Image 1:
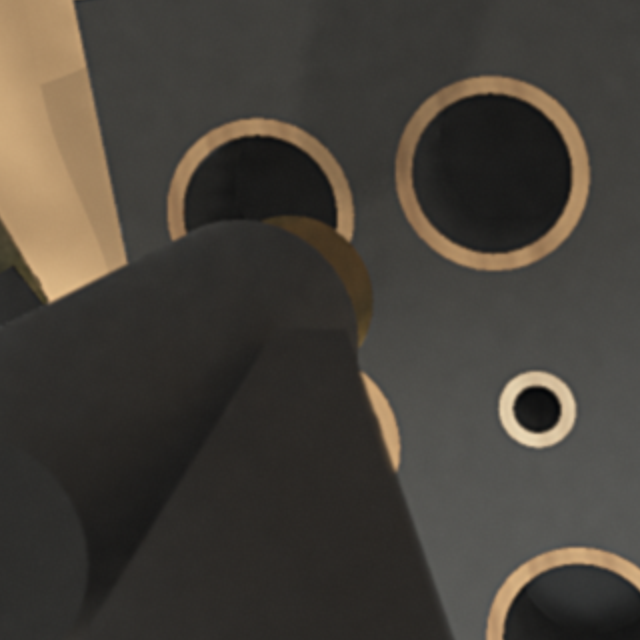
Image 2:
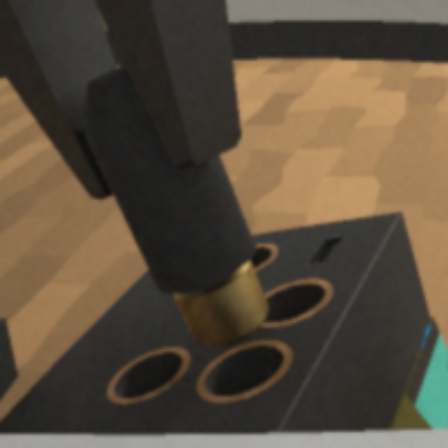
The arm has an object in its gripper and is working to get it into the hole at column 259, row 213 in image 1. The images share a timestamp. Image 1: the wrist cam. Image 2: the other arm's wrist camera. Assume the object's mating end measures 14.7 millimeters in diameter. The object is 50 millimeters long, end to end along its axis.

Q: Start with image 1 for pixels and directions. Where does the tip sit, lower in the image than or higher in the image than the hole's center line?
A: Lower

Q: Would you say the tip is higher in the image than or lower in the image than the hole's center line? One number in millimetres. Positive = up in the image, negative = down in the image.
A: -6.1

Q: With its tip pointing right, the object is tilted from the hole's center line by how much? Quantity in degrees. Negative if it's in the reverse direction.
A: 1

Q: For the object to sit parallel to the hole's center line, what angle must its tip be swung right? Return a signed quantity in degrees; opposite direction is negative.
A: -1

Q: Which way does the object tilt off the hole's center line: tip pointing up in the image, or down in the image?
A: Down

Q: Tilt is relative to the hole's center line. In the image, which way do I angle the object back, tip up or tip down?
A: Tip up
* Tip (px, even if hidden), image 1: (299, 292)
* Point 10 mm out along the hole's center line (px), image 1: (221, 239)
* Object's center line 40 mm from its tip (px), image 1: (76, 471)
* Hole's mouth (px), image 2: (244, 369)
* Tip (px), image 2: (234, 329)
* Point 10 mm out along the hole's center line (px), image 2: (222, 322)
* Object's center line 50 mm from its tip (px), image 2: (122, 70)
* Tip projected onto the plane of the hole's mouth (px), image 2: (242, 348)
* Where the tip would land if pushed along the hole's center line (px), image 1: (312, 280)

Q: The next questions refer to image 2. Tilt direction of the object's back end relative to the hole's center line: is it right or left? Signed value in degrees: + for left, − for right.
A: 1
